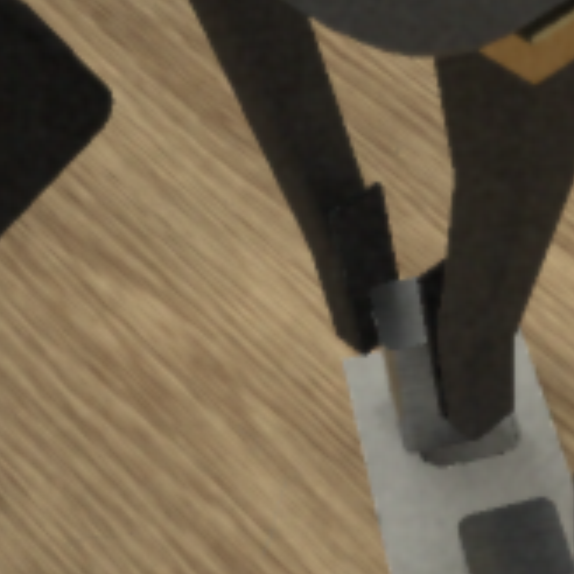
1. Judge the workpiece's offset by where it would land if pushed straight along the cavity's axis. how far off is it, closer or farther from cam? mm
farther, 2 mm
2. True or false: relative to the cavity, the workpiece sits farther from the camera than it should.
True
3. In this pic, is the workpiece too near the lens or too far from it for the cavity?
Too far
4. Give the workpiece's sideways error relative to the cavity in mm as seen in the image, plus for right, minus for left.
-5 mm
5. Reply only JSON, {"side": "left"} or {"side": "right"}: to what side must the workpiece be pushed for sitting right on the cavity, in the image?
{"side": "right"}
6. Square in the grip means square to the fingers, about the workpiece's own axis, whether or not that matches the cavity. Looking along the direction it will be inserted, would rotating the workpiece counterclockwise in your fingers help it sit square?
Yes
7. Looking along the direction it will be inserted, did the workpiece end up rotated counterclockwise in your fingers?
No
